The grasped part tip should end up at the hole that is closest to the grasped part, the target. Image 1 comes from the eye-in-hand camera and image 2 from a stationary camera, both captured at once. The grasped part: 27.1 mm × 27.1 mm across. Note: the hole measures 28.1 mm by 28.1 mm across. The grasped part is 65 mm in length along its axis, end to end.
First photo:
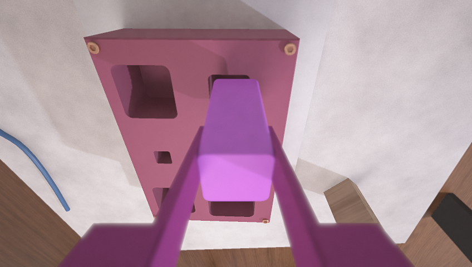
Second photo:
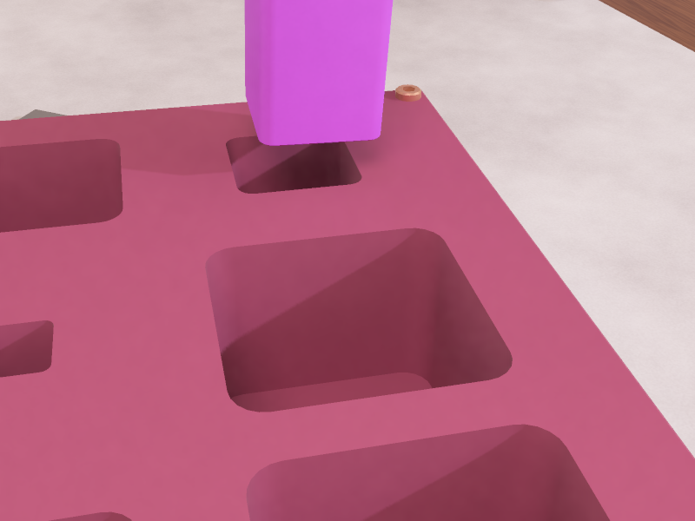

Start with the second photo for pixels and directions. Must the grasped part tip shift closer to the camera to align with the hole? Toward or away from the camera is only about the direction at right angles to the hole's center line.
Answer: Yes
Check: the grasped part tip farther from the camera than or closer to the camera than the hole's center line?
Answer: Farther
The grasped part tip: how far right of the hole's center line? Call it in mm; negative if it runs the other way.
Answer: 4.5
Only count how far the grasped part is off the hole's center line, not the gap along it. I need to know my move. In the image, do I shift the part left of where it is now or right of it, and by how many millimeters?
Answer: Left of it, 4.5 mm
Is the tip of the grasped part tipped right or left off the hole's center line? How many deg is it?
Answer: 2° left
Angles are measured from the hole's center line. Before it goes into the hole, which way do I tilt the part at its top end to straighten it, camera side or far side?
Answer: Far side
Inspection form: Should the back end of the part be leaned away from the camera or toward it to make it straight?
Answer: The back end should be leaned 3° away from the camera.
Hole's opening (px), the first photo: (229, 95)
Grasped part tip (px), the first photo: (235, 99)
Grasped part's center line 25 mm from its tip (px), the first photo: (235, 120)
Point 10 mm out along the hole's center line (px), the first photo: (228, 101)
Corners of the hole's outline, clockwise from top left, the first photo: (207, 74), (250, 74), (249, 113), (210, 112)
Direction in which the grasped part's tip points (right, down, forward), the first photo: [0.00, -0.61, 0.79]
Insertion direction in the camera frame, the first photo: [0.03, -0.56, 0.83]
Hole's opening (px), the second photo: (291, 159)
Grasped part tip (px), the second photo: (310, 114)
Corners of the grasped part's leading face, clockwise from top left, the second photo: (243, 90), (355, 85), (383, 140), (260, 147)
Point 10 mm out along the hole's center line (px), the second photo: (291, 120)
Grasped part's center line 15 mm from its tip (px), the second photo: (313, 52)
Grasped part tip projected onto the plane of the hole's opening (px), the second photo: (311, 154)
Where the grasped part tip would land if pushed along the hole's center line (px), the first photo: (236, 92)
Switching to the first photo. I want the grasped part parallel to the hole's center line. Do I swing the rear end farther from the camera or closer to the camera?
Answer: Closer
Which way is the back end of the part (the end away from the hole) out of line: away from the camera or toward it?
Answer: Away from the camera
